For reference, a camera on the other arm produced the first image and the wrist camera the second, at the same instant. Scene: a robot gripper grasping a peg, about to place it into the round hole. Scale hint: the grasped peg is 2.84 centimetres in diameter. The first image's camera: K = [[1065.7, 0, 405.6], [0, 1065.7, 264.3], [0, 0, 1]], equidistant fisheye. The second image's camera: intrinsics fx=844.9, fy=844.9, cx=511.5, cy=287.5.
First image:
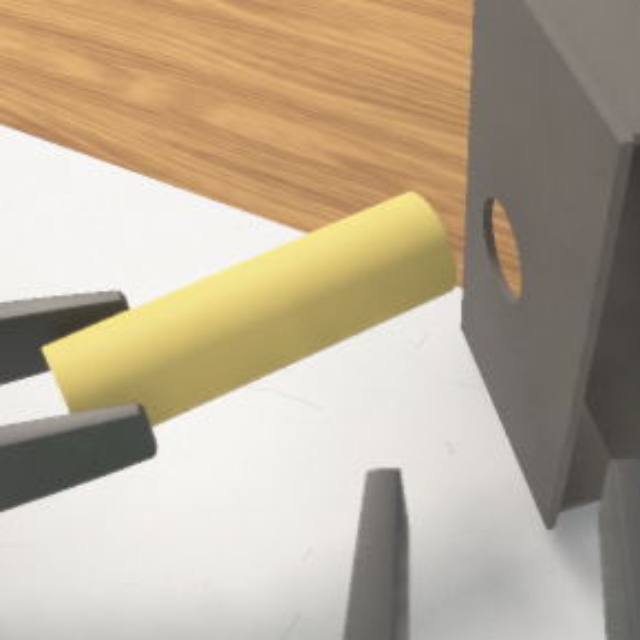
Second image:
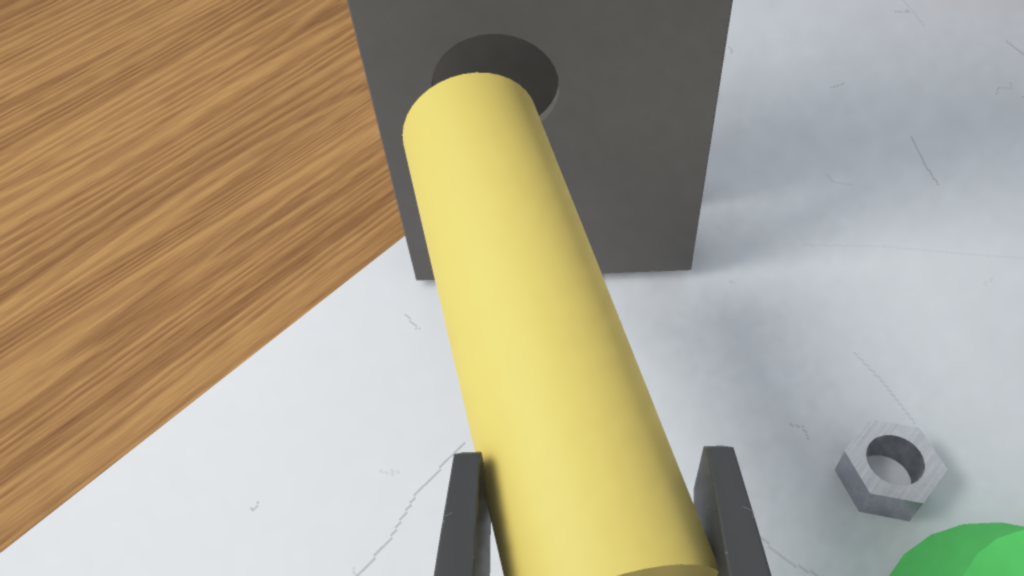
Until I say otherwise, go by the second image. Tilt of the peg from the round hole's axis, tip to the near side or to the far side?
Far side
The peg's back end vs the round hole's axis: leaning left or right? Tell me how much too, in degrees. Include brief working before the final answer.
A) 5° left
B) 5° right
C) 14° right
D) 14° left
Tip at (470, 130)
50 mm back along its center line: (528, 315)
If it were straight, that would be at (460, 325)
The difference has a component of 68.1 px right
At about 5.84 px/mm, that's 68.1 / 5.84 = 11.7 mm
Its back end leans asin(11.7 / 50) = 14° that way, so its tip points left
Answer: C
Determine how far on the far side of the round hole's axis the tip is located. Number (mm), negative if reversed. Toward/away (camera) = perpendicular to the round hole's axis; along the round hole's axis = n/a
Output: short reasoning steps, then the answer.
The second image: tip at (470, 130), round hole at (495, 88)
The first image: tip at (428, 242), round hole at (501, 250)
Let g be the gap along the axis, d the offset away from the second image's camera, and s the offset to the right in the second image
s ≈ -5.0 mm
In the second image it looks 8.6 mm out along the axis: 0.62 g + 0.79 d + 0.02 s = 8.6
In the first image it looks 18.2 mm out along the axis: 0.96 g + 0.23 d - 0.15 s = 18.2
Solving: g = 19.1 mm, d = -4.0 mm
Answer: -4.0
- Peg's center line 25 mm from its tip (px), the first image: (343, 279)
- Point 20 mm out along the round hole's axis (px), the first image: (429, 267)
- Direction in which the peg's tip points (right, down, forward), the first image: [0.86, -0.38, 0.33]
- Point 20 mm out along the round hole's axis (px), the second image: (493, 148)
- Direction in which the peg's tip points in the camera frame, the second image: [-0.23, -0.75, 0.62]
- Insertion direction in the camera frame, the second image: [0.01, -0.78, 0.62]
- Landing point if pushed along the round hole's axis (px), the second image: (473, 73)
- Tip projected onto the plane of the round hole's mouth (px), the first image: (496, 226)
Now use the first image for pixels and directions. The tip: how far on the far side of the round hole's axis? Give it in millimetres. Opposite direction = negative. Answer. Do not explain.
-0.5
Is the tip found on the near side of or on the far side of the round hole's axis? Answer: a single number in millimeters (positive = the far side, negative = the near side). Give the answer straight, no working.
-0.5
